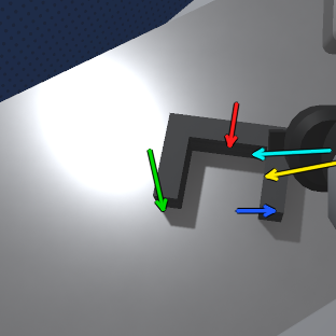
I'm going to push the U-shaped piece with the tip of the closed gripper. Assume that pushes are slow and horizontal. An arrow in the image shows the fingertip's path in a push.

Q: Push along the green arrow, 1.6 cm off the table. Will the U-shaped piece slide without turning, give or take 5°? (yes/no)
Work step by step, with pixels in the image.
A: The push goes from (149, 150) to (163, 209).
In the image, it goes mostly down.
The center of mass is at (226, 158).
The push's line passes left of the center of mass.
Pushing down, left of the center of mass, turns it counterclockwise.
Answer: no
